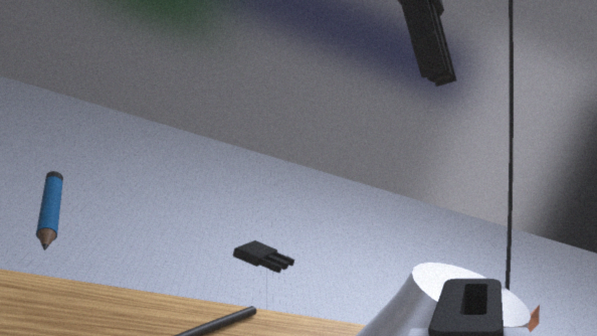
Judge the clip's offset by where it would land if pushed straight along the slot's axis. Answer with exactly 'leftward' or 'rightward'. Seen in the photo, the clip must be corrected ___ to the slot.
rightward
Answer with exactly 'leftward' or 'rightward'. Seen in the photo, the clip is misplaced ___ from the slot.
leftward
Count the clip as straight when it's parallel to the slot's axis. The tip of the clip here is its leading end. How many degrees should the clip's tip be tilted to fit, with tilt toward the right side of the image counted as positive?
-14.7°
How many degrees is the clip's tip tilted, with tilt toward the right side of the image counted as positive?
14.7°
